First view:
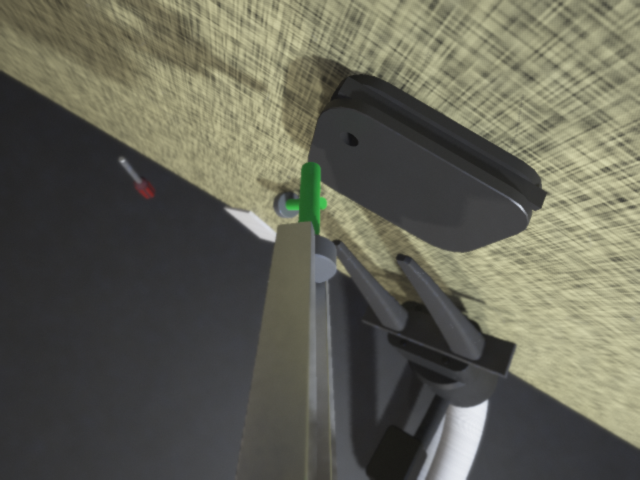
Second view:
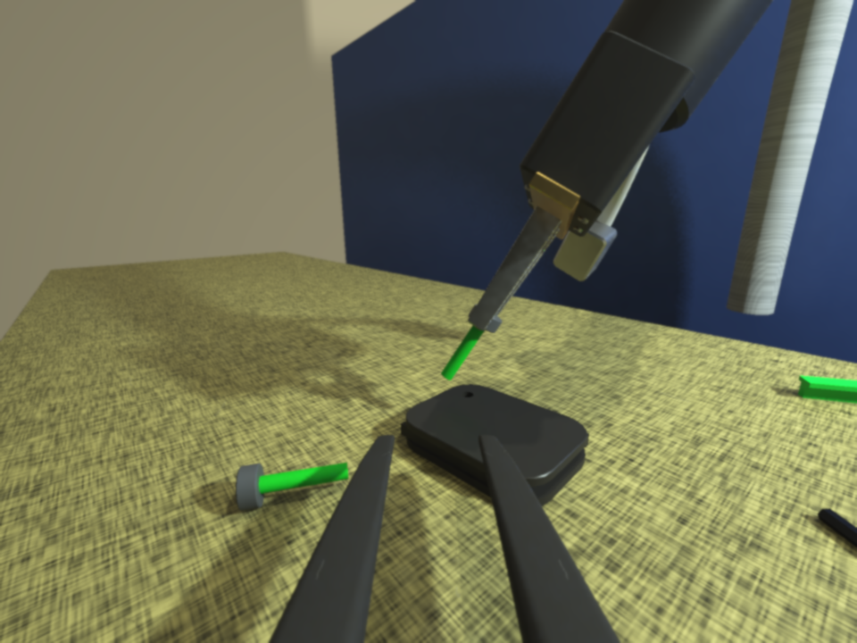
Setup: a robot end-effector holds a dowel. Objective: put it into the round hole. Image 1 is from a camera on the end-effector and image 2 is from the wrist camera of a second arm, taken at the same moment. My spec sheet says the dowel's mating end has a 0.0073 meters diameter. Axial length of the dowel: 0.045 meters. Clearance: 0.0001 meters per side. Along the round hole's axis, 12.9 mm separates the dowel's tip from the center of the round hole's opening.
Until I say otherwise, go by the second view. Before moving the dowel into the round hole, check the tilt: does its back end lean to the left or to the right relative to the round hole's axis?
right

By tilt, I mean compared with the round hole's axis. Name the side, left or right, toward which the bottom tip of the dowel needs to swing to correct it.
right

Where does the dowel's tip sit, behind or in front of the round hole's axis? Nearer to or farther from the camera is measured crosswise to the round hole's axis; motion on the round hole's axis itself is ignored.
in front

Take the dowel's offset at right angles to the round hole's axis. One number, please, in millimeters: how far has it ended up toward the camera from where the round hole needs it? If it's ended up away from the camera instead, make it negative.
+3.1 mm

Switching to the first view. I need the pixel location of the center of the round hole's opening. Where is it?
(349, 139)

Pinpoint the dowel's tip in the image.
(310, 169)

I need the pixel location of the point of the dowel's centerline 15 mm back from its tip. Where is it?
(309, 198)

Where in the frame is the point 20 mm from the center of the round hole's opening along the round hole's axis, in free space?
(323, 183)

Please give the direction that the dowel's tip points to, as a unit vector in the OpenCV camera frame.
[0.00, -0.81, 0.58]

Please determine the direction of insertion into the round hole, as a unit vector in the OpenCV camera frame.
[0.46, -0.84, 0.28]

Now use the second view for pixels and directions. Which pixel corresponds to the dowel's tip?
(446, 376)

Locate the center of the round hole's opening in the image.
(467, 394)

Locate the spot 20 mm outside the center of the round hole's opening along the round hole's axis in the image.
(467, 363)

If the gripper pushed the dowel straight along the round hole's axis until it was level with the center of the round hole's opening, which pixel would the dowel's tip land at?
(446, 396)

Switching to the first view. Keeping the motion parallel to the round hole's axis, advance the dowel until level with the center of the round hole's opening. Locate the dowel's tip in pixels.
(326, 143)
